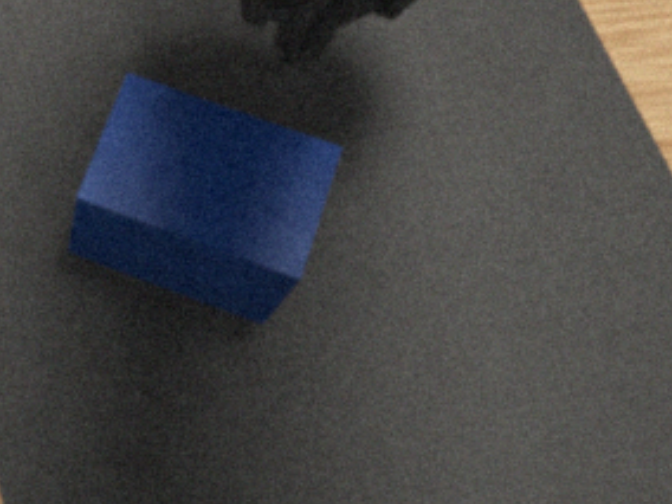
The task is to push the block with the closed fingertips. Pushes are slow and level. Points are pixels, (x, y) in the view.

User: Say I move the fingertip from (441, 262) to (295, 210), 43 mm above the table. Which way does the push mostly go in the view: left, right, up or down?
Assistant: left

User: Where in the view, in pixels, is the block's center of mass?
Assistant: (197, 202)

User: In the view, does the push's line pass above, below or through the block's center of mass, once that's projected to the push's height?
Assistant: Through it

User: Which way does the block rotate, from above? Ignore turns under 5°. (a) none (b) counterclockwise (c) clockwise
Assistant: a
